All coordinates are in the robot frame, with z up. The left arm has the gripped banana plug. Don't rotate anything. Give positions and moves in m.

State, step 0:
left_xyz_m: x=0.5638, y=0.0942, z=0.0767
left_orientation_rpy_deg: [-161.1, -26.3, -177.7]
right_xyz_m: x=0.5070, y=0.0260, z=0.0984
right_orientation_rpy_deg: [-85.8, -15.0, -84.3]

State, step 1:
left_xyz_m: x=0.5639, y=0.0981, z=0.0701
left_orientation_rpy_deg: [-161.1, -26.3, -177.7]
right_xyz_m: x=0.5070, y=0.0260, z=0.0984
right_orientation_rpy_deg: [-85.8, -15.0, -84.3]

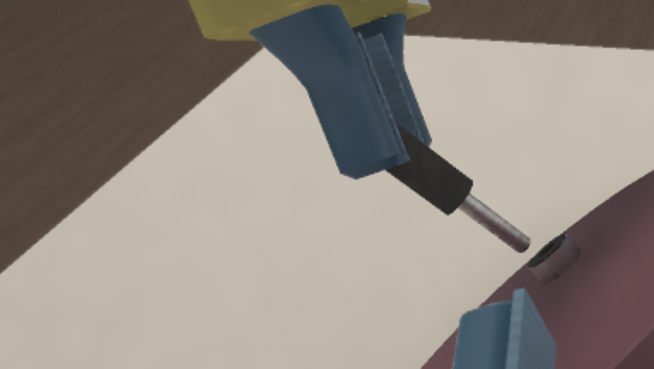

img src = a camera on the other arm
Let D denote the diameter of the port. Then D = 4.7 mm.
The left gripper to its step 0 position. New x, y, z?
x=0.5638, y=0.0942, z=0.0767
